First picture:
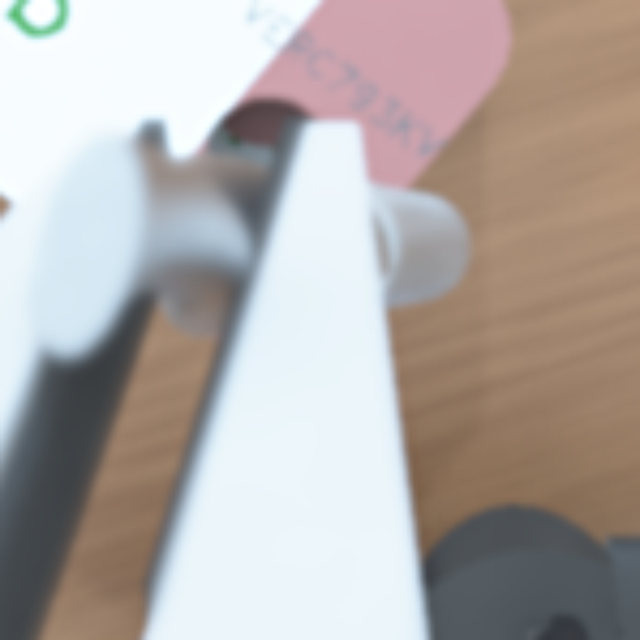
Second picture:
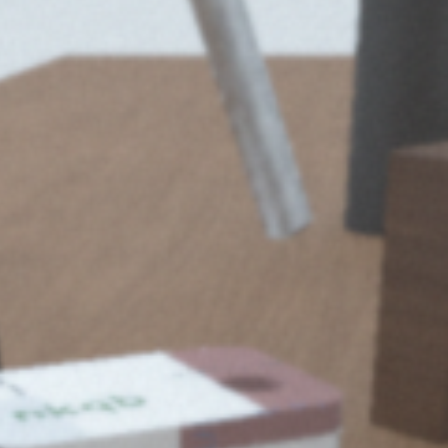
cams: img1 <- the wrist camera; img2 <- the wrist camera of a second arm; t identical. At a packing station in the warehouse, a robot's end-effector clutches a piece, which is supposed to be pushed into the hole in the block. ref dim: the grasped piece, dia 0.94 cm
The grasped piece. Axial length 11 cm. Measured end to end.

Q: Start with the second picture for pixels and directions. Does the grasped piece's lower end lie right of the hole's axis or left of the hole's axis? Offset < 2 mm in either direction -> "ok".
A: right

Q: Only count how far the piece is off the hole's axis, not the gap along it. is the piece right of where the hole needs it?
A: yes

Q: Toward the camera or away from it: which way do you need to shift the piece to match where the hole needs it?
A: Toward

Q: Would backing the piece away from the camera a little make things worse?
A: Yes

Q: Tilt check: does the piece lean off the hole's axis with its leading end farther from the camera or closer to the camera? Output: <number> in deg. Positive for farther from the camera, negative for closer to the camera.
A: 4

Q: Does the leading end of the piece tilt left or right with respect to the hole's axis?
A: right

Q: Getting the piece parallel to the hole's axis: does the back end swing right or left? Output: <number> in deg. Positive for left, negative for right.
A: -20
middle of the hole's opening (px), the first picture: [266, 158]
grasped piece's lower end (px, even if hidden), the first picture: [418, 247]
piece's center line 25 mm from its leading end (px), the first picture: [378, 247]
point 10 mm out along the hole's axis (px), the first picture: [265, 185]
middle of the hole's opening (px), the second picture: [251, 383]
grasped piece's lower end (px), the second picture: [290, 231]
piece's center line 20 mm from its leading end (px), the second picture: [257, 129]
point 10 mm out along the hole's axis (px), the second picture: [253, 331]
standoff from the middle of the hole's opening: 26.5 mm
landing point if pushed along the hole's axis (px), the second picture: [283, 367]
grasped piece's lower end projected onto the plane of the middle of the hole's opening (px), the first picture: [402, 168]

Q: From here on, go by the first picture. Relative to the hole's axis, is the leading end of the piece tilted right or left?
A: right

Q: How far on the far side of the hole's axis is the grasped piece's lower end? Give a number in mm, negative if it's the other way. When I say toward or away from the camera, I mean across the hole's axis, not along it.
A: 2.8

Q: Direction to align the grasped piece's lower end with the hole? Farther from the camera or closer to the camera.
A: closer
